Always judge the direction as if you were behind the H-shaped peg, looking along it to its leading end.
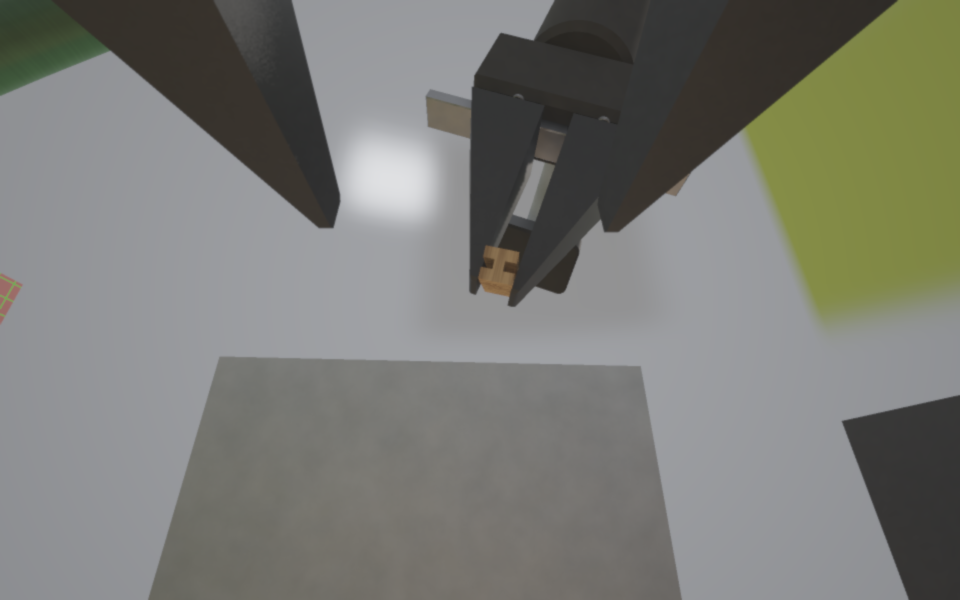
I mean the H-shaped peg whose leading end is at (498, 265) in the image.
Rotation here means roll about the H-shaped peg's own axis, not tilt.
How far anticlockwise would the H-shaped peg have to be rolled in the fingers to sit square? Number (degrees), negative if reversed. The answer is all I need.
6.0
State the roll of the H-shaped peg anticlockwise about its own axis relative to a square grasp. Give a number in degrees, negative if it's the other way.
-6.0
